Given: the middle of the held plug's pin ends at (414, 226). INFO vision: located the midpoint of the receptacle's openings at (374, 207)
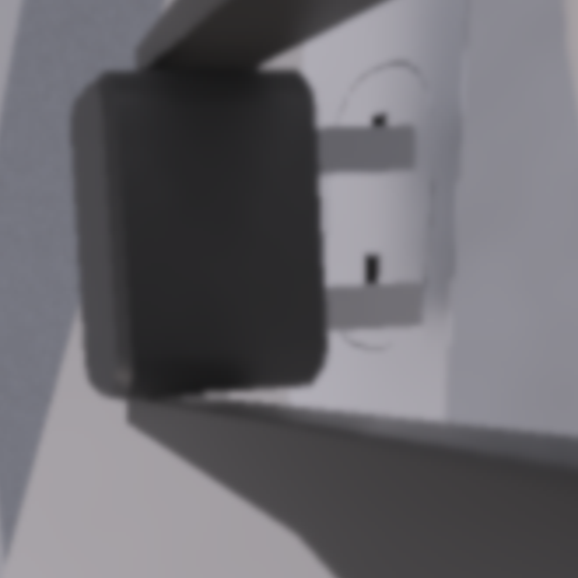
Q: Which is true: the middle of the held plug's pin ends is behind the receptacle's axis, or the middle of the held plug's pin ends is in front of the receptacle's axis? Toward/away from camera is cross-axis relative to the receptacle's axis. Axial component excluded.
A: in front

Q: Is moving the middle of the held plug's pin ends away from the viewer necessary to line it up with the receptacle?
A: yes

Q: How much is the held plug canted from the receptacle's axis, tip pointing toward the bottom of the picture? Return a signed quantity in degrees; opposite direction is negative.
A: -5

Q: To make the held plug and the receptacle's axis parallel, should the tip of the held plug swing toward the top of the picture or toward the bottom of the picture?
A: down

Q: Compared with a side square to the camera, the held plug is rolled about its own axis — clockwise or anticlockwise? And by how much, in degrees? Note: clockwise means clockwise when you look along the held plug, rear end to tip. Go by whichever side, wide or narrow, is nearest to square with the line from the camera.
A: anticlockwise, 4°

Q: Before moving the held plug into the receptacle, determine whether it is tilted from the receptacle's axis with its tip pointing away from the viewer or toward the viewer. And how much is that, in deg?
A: toward, 2°

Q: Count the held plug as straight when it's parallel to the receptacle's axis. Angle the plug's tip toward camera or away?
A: away

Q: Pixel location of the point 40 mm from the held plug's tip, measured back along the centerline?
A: (143, 238)

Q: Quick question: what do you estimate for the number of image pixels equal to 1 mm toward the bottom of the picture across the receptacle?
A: 6.4

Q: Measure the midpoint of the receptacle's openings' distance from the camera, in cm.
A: 20.4 cm

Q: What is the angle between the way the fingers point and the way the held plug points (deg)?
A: 93°

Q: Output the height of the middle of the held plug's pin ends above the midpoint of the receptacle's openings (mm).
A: 4 mm

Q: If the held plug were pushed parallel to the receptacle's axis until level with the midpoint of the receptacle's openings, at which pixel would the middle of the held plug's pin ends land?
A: (436, 228)

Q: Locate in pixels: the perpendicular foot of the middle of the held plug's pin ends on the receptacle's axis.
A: (354, 206)

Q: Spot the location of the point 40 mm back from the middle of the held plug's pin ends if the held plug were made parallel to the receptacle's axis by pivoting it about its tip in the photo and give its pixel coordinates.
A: (146, 212)

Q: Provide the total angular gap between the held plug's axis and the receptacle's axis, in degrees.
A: 5°
